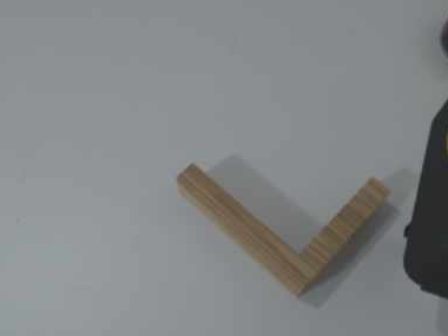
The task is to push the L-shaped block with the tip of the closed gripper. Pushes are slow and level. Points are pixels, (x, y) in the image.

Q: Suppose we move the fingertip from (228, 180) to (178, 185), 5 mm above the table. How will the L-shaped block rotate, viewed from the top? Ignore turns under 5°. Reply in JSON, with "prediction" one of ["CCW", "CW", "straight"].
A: {"prediction": "CCW"}
